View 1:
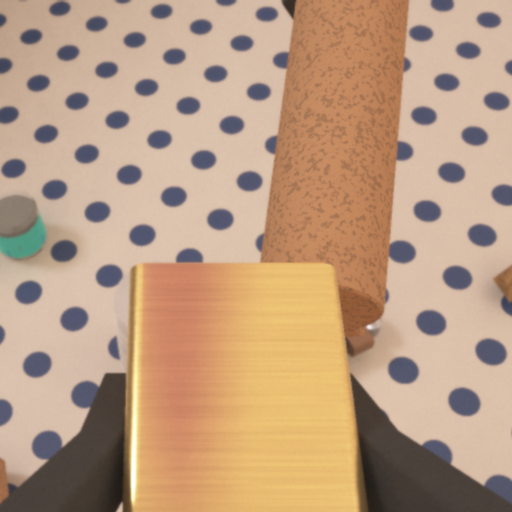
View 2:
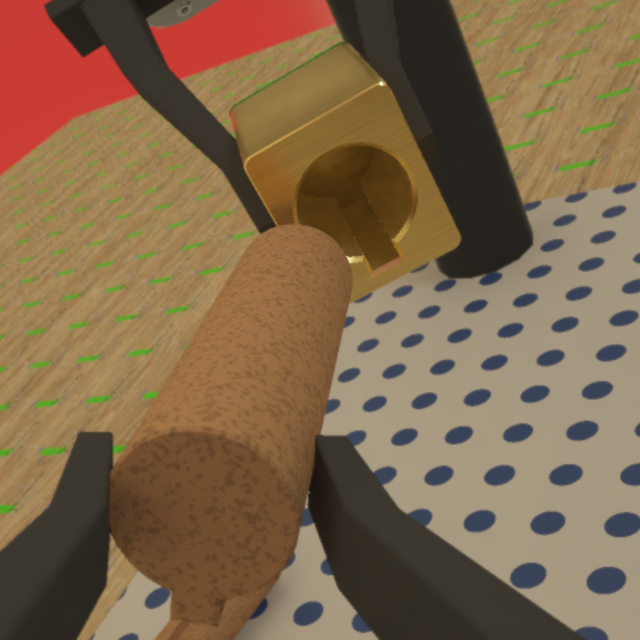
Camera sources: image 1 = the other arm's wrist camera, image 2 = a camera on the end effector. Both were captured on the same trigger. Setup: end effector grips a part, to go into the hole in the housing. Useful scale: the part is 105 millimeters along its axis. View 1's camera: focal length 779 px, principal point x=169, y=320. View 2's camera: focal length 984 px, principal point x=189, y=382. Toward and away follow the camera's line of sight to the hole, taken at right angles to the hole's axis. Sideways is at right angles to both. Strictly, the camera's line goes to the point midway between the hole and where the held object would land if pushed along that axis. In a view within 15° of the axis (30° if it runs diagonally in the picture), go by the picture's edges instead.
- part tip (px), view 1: x=318, y=309
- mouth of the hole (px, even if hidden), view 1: x=225, y=327
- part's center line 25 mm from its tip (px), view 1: x=329, y=201
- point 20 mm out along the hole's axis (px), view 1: x=222, y=244
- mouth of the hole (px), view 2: x=355, y=204
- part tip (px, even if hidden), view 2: x=294, y=280
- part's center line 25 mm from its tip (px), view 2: x=280, y=316
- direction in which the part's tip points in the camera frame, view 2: [0.21, -0.39, 0.90]
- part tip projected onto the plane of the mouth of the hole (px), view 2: x=290, y=266
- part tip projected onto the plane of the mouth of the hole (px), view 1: x=322, y=342
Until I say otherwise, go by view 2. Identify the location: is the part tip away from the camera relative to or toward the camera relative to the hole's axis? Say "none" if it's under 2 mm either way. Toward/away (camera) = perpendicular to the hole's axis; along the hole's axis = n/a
away
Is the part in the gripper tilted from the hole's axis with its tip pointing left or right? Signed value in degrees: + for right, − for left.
+10
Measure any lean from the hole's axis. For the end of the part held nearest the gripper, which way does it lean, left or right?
left
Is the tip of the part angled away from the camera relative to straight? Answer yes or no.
yes
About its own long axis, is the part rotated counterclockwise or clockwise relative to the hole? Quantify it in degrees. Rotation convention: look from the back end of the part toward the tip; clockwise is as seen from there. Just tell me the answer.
clockwise, 33°
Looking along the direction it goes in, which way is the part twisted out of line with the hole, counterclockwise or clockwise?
It's twisted 33° clockwise out of line.
